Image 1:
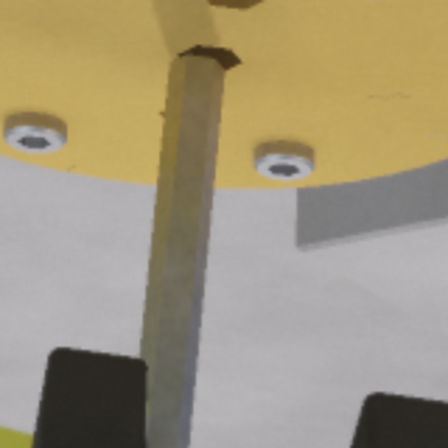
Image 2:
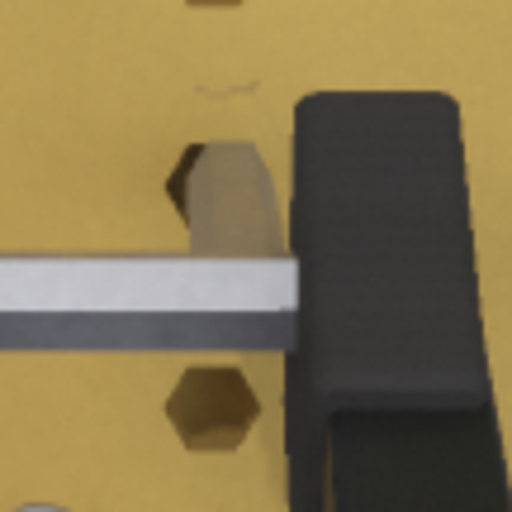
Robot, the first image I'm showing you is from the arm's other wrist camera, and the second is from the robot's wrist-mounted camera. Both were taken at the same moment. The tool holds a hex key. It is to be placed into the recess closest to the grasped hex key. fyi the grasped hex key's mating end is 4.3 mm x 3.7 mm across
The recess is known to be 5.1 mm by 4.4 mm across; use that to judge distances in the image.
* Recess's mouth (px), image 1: (210, 59)
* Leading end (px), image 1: (197, 63)
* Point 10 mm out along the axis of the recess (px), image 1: (203, 181)
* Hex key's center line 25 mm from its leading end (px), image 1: (166, 375)
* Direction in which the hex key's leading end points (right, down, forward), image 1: [0.06, -0.94, 0.34]
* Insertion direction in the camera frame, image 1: [0.02, -0.94, 0.33]
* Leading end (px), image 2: (230, 176)
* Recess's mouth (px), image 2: (213, 187)
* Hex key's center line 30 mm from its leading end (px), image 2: (239, 271)
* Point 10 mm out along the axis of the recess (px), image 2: (207, 216)
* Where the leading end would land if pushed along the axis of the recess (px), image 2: (230, 175)
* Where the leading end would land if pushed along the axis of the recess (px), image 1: (198, 60)

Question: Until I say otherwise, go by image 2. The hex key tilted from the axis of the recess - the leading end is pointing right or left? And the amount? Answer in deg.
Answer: Left, 2 deg

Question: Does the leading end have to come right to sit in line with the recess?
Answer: No

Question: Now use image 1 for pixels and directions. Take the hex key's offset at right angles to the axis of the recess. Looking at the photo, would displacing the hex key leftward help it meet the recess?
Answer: No
